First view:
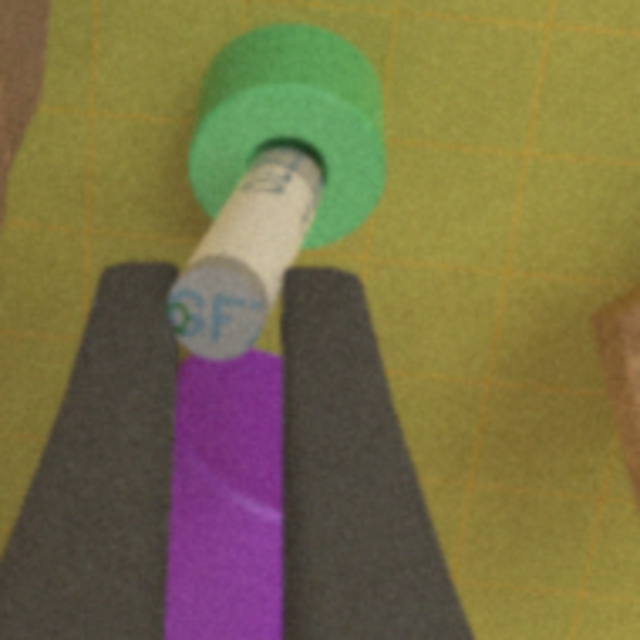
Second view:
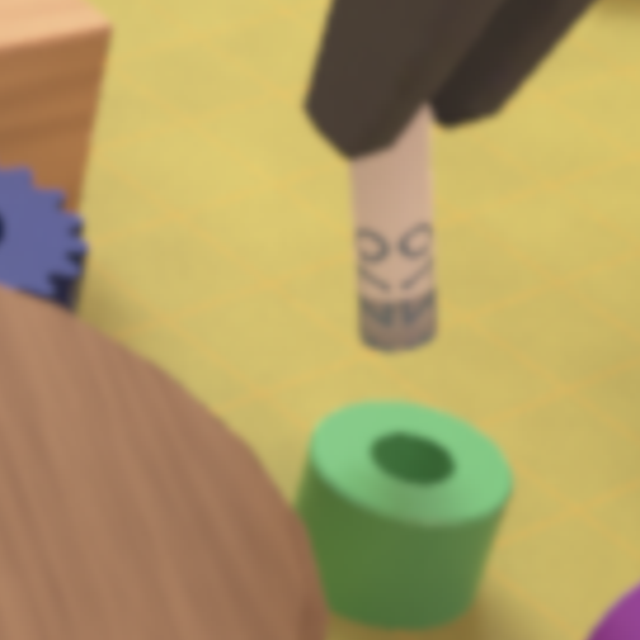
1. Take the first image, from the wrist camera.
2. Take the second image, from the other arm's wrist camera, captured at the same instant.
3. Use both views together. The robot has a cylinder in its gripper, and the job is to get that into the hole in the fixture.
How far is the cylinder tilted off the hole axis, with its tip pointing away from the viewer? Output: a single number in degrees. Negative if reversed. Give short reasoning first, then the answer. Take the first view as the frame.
Tip at [284, 186]
20 mm back along its center line: [239, 267]
If it were straight, that would be at [275, 328]
The difference has a component of 51.4 px toward the viewer
At about 10.24 px/mm, that's 51.4 / 10.24 = 5.0 mm
Its tail end leans asin(5.0 / 20) = 14° that way, so its tip points away from the viewer
Answer: 14
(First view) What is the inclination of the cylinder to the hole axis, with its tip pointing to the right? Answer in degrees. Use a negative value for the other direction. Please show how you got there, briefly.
Tip at [284, 186]
20 mm back along its center line: [239, 267]
If it were straight, that would be at [275, 328]
The difference has a component of 39.2 px to the left
At about 12.7 px/mm, that's 39.2 / 12.7 = 3.1 mm
Its tail end leans asin(3.1 / 20) = 9° that way, so its tip points to the right
Answer: 9
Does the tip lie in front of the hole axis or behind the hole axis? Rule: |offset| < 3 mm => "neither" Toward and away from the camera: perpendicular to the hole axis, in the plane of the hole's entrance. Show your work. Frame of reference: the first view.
The first view: tip at [284, 186], hole at [286, 171]
The second view: tip at [398, 333], hole at [412, 458]
Let g be the gap along the axis, d the offset away from the first view's camera, and s the offset to the right in the first view
s ≈ -0.1 mm
In the first view it looks 1.3 mm out along the axis: 0.55 g + 0.83 d = 1.3
In the second view it looks 10.4 mm out along the axis: 0.84 g - 0.3 d + 0.45 s = 10.4
Solving: g = 10.5 mm, d = -5.4 mm
Answer: In front
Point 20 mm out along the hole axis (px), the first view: [278, 300]
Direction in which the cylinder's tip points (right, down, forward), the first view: [0.24, -0.17, 0.96]
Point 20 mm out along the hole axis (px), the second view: [470, 270]
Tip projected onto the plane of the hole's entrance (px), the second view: [370, 429]
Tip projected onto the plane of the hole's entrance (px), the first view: [287, 124]
